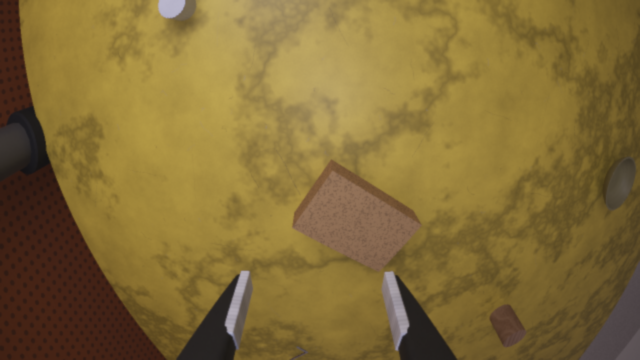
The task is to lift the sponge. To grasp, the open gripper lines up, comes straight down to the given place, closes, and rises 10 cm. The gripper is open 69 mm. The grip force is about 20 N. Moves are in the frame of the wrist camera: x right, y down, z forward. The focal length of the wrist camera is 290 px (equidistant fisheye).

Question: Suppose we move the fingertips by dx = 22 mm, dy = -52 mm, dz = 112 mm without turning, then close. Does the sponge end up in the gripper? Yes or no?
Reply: No

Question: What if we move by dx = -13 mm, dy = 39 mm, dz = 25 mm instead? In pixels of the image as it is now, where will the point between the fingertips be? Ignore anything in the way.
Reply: (297, 324)

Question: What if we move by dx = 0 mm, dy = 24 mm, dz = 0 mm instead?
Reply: (317, 321)
